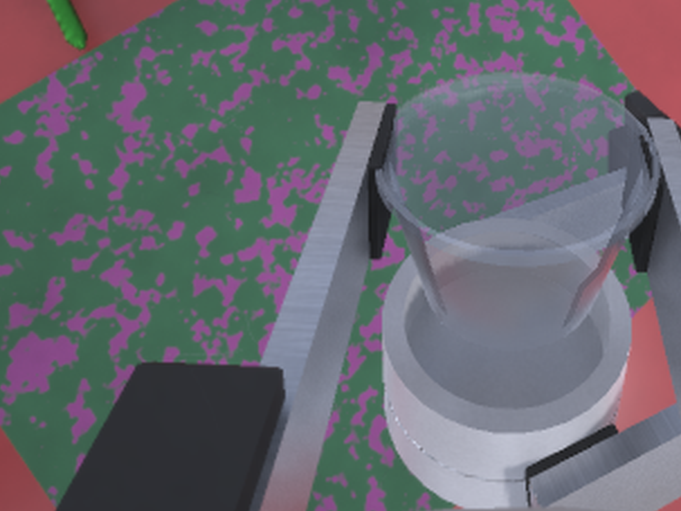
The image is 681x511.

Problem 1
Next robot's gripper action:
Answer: It's lined up and straight, so push it straight in.
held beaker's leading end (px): (510, 272)
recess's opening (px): (507, 307)
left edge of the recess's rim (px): (405, 299)
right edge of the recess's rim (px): (610, 316)
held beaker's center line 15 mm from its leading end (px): (514, 212)
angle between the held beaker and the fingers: 89.4 degrees
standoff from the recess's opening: 12.8 mm
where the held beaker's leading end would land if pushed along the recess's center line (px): (507, 320)
